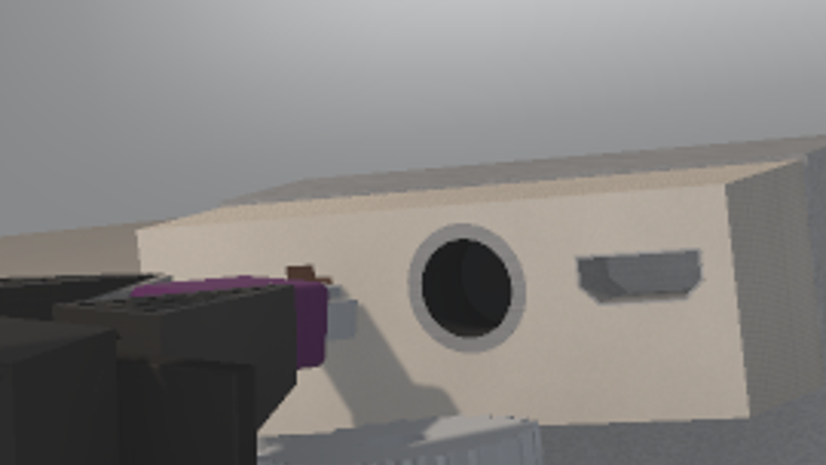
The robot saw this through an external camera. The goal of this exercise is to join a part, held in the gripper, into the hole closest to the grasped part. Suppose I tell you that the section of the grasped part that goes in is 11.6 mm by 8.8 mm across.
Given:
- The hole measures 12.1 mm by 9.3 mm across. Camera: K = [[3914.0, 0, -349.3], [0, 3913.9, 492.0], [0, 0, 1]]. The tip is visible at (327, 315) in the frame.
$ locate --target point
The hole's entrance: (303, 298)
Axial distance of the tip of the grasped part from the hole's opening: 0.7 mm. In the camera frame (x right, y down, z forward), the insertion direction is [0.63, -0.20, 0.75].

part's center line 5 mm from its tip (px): (312, 317)
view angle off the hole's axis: 32°
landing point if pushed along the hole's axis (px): (329, 315)
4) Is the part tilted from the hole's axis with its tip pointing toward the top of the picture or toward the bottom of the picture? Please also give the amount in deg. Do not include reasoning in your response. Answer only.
down, 6°
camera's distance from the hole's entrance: 68.4 cm
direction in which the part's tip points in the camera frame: [0.65, -0.09, 0.76]
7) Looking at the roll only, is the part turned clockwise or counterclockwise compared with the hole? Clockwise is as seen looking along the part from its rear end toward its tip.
clockwise
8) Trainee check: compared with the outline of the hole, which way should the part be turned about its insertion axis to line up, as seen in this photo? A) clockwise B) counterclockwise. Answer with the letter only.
B
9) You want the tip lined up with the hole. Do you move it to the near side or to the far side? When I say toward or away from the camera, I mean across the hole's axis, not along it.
far side
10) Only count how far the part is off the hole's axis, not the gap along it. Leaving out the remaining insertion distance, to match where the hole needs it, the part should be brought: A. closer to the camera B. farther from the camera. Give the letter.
B
